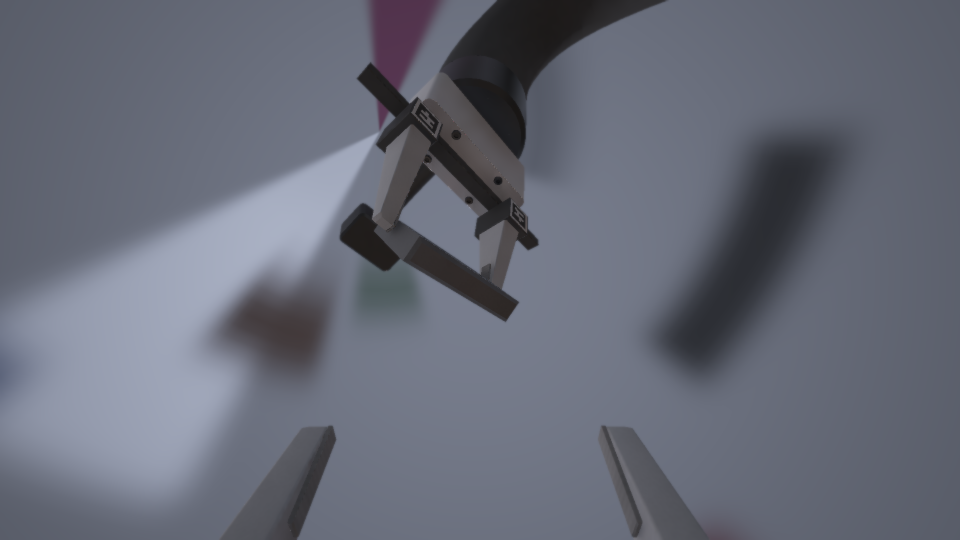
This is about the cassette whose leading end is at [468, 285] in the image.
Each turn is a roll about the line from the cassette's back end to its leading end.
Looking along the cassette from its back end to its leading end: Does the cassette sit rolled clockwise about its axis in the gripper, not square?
yes
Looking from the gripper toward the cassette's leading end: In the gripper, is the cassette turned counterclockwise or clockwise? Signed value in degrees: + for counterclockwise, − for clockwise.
-5.8
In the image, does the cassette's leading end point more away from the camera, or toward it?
toward
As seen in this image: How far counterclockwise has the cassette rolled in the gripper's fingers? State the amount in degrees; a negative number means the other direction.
5.8
